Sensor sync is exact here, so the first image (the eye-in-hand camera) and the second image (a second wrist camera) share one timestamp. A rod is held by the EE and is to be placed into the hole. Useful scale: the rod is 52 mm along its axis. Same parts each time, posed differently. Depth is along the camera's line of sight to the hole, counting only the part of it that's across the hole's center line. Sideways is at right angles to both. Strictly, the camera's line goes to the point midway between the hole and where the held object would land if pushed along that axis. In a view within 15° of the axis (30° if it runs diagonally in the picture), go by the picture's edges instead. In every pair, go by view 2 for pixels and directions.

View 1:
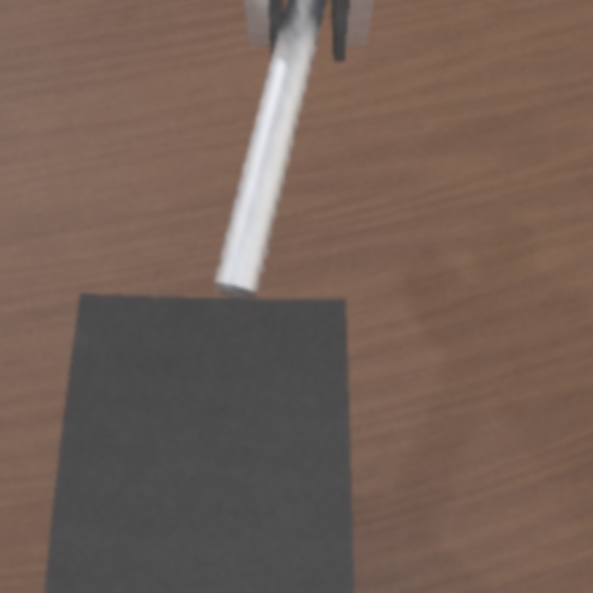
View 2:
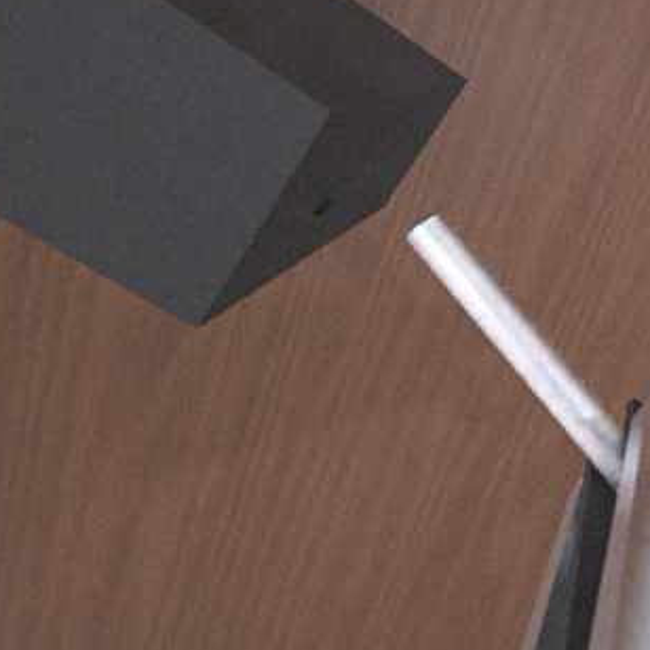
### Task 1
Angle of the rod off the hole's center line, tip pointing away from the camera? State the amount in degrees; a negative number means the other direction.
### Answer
+5
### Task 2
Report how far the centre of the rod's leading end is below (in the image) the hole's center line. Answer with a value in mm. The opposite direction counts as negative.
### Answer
-2.4
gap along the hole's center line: 7.6 mm

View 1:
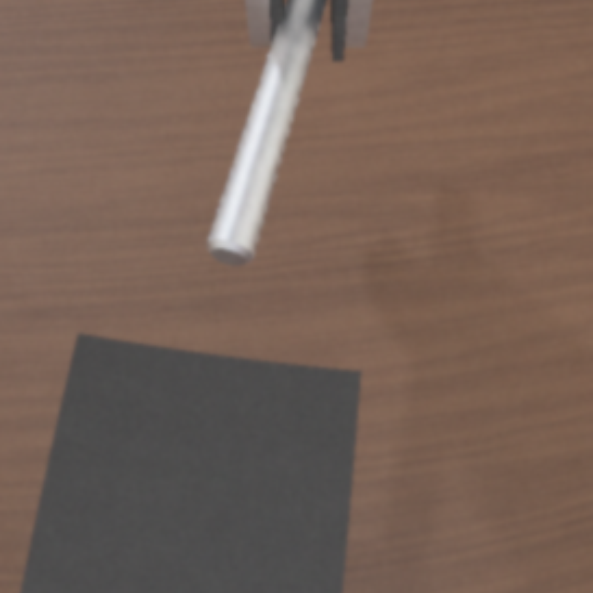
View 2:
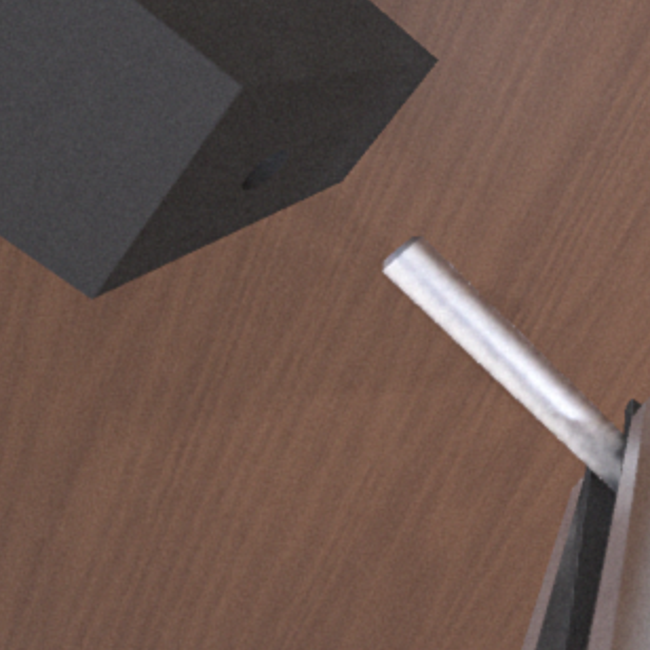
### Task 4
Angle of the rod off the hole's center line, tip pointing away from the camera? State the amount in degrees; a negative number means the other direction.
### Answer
-4
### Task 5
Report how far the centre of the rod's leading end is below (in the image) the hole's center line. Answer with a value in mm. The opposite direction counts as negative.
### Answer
-1.6
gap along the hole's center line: 13.5 mm

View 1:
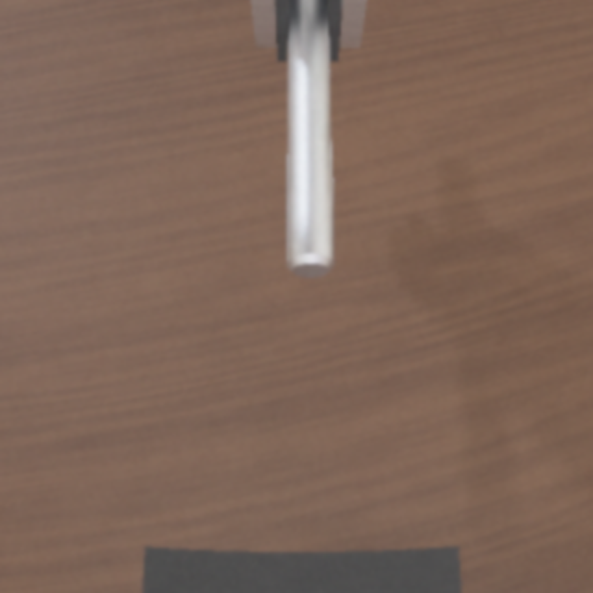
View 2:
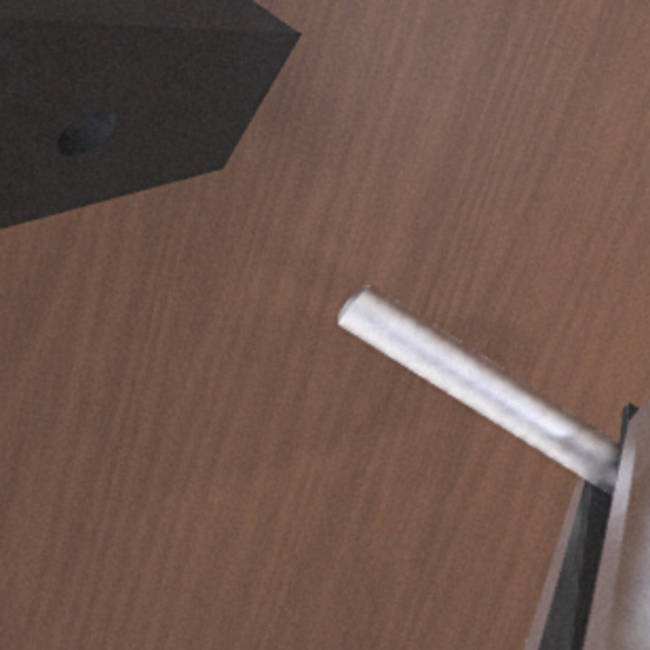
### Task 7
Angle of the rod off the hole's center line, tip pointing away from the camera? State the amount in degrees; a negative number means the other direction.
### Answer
0
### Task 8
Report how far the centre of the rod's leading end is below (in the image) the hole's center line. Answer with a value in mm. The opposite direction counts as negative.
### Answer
0.0
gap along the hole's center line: 27.3 mm

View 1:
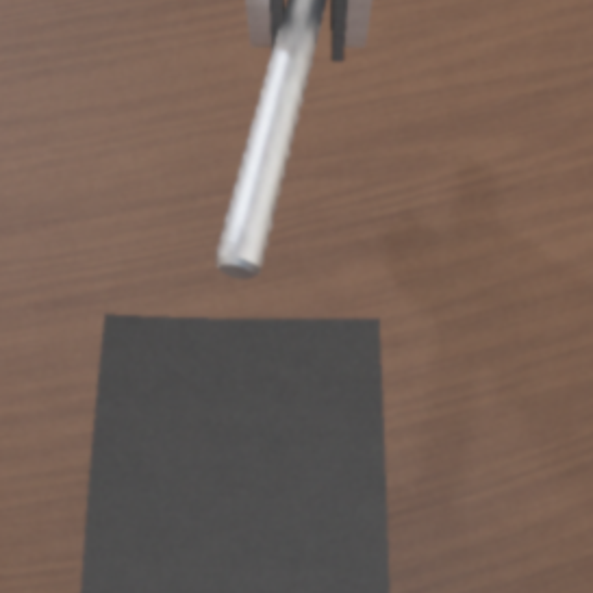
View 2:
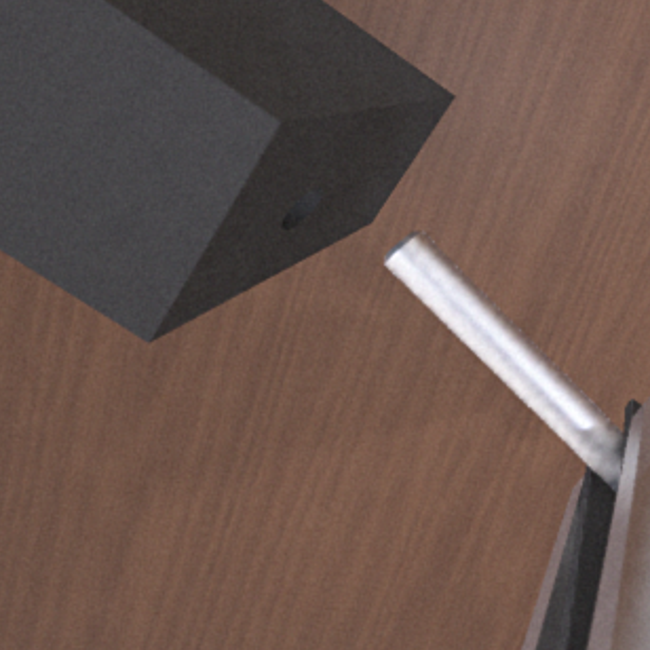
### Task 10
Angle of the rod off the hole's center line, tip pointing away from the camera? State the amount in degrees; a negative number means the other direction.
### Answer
-6
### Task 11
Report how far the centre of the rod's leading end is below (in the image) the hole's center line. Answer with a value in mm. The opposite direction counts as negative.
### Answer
-2.4
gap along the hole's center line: 9.1 mm
